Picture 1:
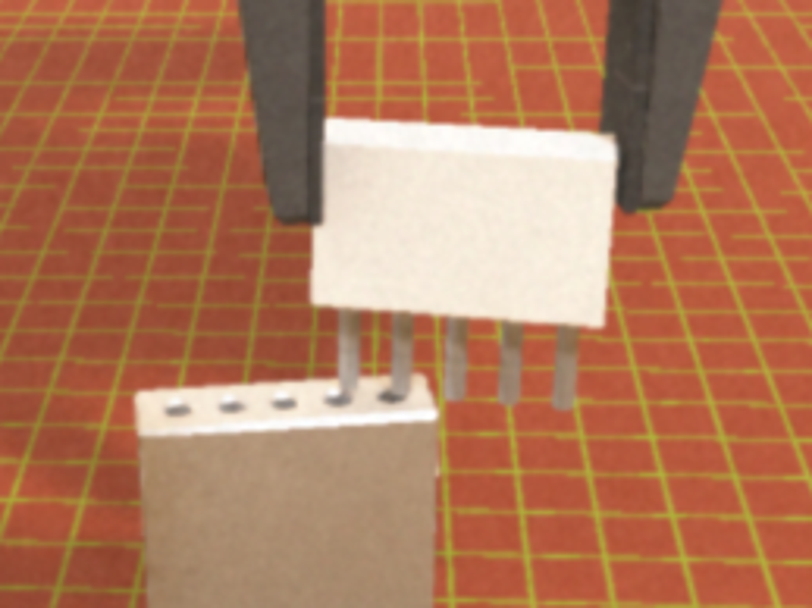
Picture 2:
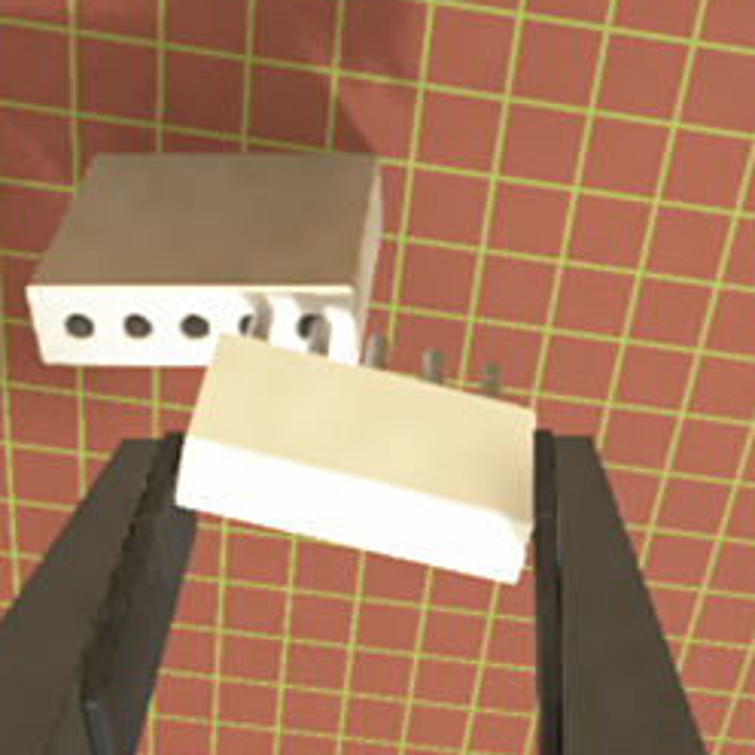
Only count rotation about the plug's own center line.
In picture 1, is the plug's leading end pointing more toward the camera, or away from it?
Away

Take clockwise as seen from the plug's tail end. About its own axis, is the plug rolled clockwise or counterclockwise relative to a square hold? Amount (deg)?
17° clockwise

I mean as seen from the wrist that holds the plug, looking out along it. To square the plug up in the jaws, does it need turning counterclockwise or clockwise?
Counterclockwise
